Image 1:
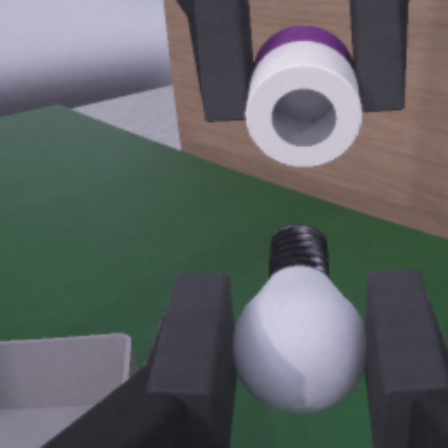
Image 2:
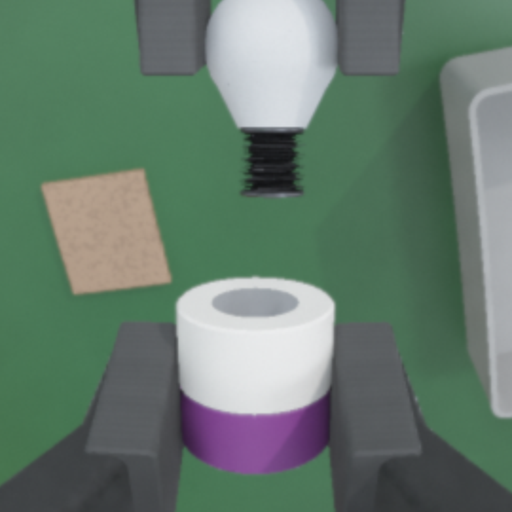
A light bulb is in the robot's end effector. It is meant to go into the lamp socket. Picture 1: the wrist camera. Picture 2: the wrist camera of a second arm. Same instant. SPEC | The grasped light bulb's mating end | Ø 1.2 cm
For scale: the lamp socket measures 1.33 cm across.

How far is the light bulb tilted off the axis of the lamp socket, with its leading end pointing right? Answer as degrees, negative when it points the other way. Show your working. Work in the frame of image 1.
Leading end at [298, 243]
30 mm back along its center line: [300, 363]
If it were straight, that would be at [298, 346]
The difference has a component of 1.7 px right
At about 5.86 px/mm, that's 1.7 / 5.86 = 0.3 mm
Its rear end leans asin(0.3 / 30) = 1° that way, so its leading end points left
So: -1
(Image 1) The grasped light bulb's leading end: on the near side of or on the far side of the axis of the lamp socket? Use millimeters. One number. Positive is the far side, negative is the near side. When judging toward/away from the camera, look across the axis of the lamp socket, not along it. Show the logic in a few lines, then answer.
Image 1: leading end at [298, 243], lamp socket at [303, 118]
Image 2: leading end at [271, 195], lamp socket at [255, 302]
Let g be the gap along the axis, d the offset away from image 1's camera, and s the offset to the right in image 1
s ≈ -1.0 mm
In image 1 it looks 25.6 mm out along the axis: 0.45 g + 0.89 d + 0.01 s = 25.6
In image 2 it looks 18.8 mm out along the axis: 0.94 g + 0.35 d + 0.03 s = 18.8
Solving: g = 11.5 mm, d = 23.0 mm
So: +23.0
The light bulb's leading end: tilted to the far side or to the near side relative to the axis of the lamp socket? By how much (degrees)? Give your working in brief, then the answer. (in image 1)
If it were straight, the light bulb would be seen about 37° from end-on
It's seen about 46° from end-on
Its rear end leans 46 - 37 = 9° to the far side, so its leading end points to the near side
So: near side, 9°
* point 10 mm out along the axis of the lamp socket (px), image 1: [304, 142]
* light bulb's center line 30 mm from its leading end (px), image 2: [272, 26]
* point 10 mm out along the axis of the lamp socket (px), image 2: [255, 239]
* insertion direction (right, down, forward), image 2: [0.00, 1.00, 0.04]
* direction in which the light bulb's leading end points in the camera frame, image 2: [0.00, 0.99, -0.11]
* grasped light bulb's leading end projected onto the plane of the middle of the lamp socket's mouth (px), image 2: [271, 258]
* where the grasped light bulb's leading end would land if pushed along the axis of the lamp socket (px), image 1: [299, 211]
